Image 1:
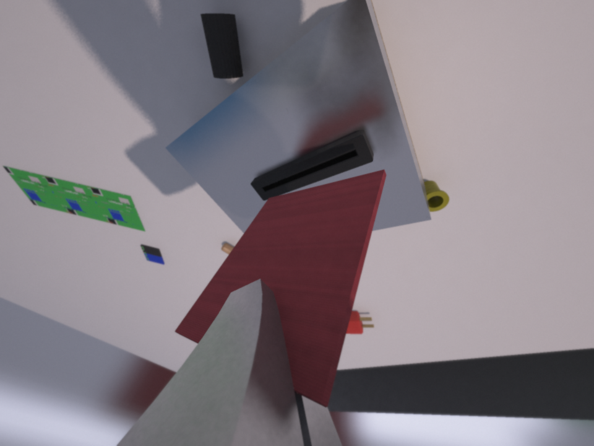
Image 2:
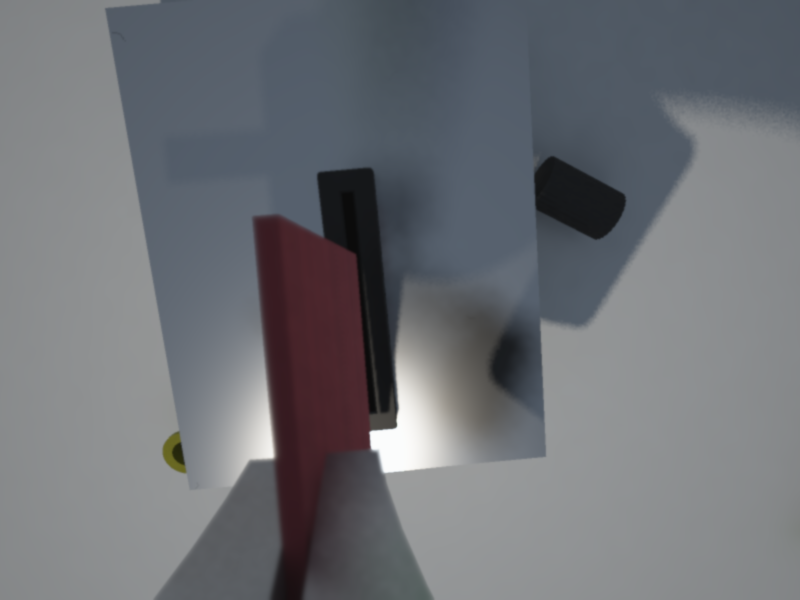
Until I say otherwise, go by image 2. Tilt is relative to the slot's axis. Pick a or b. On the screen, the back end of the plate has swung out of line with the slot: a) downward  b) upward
b
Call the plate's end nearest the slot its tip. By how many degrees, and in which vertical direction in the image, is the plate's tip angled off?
8° down
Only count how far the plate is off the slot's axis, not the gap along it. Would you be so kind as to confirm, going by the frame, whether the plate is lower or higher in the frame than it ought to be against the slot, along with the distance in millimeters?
Lower, 15 mm
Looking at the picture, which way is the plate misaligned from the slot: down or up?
Down
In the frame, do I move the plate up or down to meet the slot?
up
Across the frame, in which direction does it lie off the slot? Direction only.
right
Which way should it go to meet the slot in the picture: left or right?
Left
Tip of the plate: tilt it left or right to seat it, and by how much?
Left by 2°
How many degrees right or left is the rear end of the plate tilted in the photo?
2° left.
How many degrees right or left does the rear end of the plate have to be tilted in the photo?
2° right.
